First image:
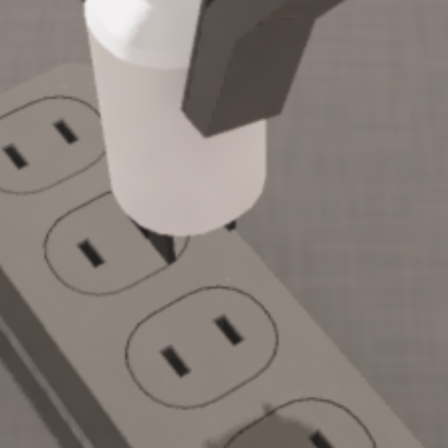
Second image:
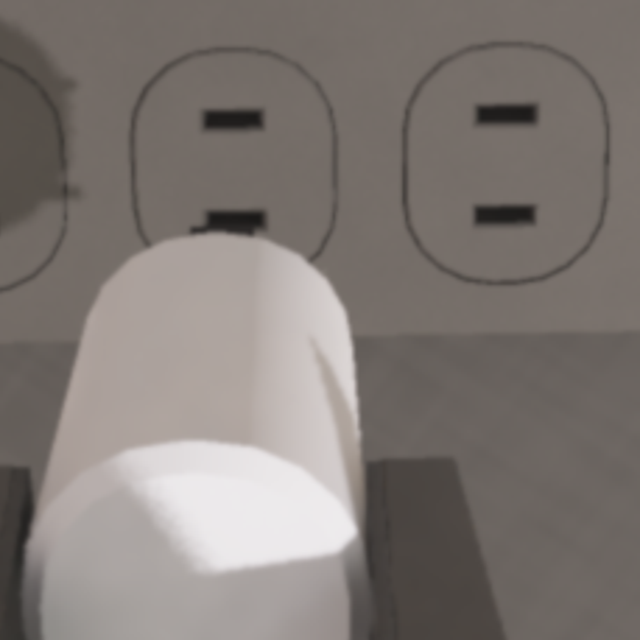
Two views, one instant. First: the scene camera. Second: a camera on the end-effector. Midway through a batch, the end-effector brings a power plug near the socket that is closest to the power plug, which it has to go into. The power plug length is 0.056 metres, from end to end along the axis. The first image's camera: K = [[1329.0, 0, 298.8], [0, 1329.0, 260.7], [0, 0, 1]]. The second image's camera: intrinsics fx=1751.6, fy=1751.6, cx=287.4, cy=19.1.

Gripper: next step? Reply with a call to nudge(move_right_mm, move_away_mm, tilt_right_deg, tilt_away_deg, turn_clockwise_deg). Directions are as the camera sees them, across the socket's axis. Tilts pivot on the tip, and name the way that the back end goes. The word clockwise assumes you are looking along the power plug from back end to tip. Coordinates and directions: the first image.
nudge(0.1, -0.2, 0, 0, 0)
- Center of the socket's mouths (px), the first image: [202, 345]
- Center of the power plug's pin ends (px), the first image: [193, 236]
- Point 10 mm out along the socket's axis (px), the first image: [200, 317]
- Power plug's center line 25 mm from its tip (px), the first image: [185, 143]
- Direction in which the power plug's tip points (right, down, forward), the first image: [-0.02, 0.59, 0.81]
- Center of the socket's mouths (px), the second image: [233, 171]
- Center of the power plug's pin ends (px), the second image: [224, 290]
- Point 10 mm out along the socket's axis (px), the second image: [231, 200]
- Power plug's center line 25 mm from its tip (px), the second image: [214, 407]
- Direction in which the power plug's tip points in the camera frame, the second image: [0.00, -0.25, 0.97]
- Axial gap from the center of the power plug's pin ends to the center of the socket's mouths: 35.8 mm
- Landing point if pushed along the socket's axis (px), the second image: [235, 170]
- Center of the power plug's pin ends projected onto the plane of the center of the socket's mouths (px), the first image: [201, 344]
